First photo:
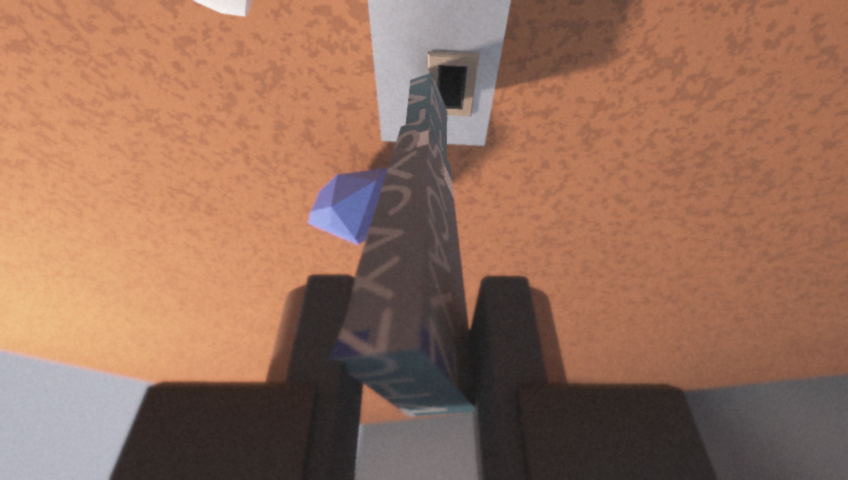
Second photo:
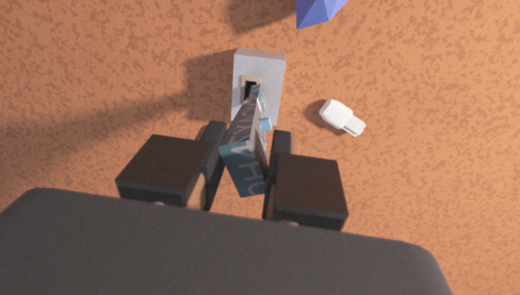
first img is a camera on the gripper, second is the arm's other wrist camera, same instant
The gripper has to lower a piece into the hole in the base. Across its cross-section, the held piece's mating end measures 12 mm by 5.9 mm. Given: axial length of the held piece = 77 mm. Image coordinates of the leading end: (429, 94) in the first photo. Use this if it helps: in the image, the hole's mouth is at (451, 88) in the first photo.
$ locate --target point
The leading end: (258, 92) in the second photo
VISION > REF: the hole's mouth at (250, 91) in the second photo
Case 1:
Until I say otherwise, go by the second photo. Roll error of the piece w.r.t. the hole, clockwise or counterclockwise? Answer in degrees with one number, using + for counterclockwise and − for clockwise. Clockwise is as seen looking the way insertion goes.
22
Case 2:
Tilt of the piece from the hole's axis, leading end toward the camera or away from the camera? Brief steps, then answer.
Leading end at (258, 92)
50 mm back along its center line: (251, 134)
If it were straight, that would be at (253, 126)
The difference has a component of 8.2 px away from the camera
At about 1.9 px/mm, that's 8.2 / 1.9 = 4.3 mm
Its tail end leans asin(4.3 / 50) = 5° that way, so its leading end points toward the camera
Answer: Toward
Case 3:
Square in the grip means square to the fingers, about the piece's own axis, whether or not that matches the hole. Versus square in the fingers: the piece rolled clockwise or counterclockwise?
Counterclockwise
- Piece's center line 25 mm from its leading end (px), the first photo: (426, 157)
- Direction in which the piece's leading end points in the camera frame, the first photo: [0.04, -0.79, 0.62]
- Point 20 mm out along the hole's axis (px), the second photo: (247, 102)
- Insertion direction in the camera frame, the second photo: [0.05, -0.50, 0.86]
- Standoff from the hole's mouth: 2.5 mm
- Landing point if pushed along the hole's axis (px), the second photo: (258, 91)
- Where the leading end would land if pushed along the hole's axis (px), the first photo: (429, 88)
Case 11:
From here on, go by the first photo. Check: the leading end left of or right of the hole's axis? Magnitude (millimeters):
Left, 5.7 mm
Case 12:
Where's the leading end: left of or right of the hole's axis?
Left
